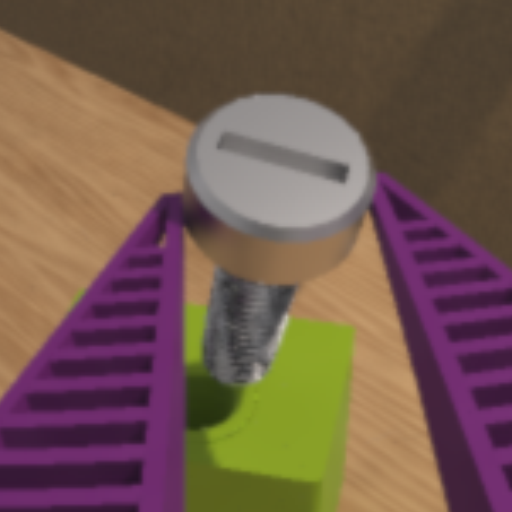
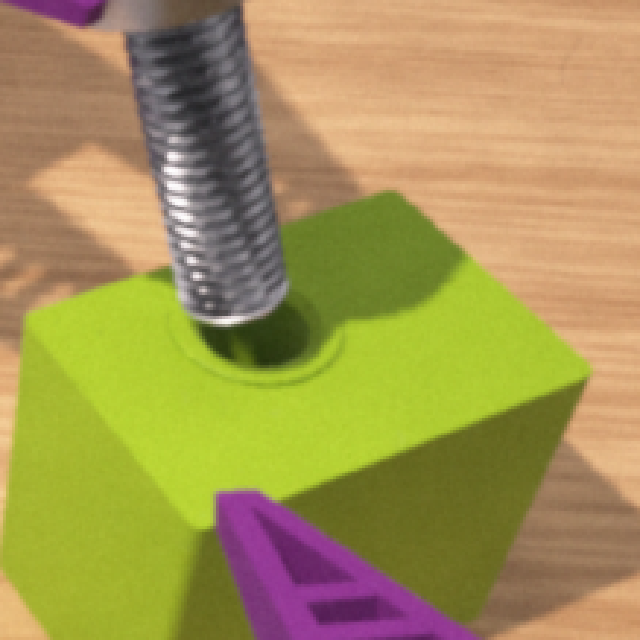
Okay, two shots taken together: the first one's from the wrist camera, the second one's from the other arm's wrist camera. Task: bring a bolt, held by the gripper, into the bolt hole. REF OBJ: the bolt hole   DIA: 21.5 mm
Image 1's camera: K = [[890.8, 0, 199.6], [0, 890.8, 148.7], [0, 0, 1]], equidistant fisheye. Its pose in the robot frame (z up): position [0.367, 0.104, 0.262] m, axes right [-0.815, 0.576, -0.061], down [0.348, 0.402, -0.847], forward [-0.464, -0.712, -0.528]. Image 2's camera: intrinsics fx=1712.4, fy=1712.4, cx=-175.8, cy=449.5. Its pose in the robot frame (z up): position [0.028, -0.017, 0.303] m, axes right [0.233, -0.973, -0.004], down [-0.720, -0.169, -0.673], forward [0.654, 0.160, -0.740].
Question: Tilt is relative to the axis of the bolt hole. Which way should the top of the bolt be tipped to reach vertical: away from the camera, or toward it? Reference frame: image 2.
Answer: toward
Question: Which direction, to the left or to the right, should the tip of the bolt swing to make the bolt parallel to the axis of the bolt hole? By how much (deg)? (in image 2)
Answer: Left, 19 deg
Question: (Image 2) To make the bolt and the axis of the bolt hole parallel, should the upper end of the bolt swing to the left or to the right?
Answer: Right
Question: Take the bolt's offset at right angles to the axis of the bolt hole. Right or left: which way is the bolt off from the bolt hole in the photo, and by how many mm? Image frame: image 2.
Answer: Left, 4.9 mm
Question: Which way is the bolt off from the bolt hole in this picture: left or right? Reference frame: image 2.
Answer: left
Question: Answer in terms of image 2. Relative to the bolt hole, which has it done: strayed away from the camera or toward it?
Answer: toward
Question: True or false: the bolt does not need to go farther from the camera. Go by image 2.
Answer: False
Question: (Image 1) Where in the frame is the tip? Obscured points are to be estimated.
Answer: (236, 355)
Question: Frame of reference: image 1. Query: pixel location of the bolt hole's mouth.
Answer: (197, 396)
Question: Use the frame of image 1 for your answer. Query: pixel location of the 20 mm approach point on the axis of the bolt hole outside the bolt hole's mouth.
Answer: (192, 346)
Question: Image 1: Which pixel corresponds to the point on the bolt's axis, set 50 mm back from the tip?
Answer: (262, 250)
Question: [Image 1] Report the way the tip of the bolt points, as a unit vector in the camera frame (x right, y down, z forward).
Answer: [-0.08, 0.66, 0.75]
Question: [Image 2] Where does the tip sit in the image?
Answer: (234, 293)
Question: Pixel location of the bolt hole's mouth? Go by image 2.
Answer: (255, 320)
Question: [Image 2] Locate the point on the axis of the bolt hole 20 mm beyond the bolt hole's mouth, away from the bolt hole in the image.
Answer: (275, 240)
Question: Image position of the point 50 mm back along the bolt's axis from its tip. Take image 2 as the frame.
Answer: (188, 53)
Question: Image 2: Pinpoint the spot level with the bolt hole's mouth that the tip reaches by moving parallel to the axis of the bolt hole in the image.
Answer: (220, 351)
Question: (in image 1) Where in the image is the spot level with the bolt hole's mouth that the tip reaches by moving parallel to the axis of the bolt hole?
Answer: (238, 391)
